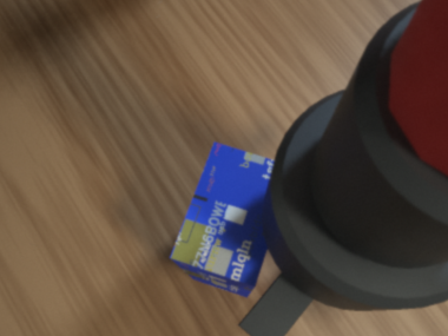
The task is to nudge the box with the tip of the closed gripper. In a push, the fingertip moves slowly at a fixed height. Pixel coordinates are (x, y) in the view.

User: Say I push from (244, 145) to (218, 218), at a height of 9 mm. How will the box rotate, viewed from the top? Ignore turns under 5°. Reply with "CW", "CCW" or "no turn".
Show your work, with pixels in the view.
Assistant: In the view, it goes mostly down.
The center of mass is at (233, 234). Projected to the push's height, it's at (233, 246).
The push's line passes left of the center of mass.
Pushing down, left of the center of mass, turns it counterclockwise.
Answer: CCW
